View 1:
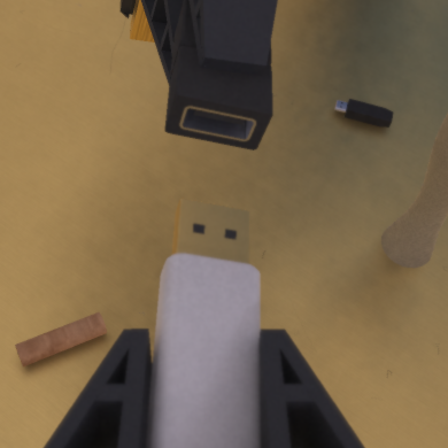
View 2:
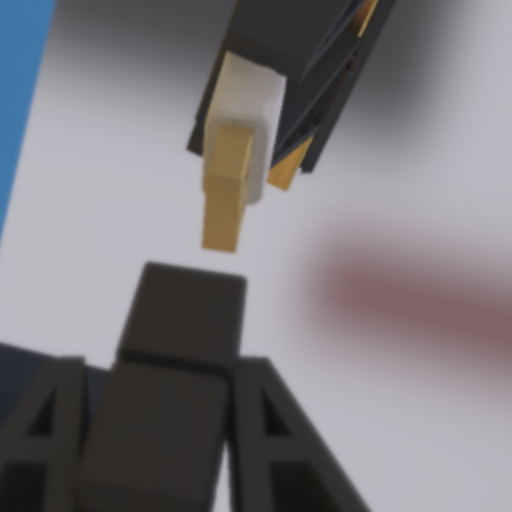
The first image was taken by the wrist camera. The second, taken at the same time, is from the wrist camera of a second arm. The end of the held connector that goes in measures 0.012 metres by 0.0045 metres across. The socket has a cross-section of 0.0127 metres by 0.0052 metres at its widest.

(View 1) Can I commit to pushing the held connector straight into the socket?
Yes. It's lined up and straight, so push it straight in.
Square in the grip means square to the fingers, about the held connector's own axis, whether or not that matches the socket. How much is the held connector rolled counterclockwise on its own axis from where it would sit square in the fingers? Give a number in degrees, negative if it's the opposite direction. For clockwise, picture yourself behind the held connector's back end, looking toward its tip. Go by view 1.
-14
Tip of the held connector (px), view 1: (212, 211)
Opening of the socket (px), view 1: (217, 124)
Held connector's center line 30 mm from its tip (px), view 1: (205, 379)
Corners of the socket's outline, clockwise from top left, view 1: (187, 107), (254, 121), (246, 139), (181, 126)
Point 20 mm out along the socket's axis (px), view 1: (214, 209)
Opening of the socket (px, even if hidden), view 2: (192, 328)
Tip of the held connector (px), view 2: (221, 216)
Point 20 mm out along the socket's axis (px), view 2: (220, 216)
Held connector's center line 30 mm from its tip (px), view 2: (251, 93)
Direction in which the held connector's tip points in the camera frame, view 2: [-0.20, 0.60, -0.77]
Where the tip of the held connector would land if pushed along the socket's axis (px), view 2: (192, 331)
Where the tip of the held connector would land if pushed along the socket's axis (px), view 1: (216, 123)
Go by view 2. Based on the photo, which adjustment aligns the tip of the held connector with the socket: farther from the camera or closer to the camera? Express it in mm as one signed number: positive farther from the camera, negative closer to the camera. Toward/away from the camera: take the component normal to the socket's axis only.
0
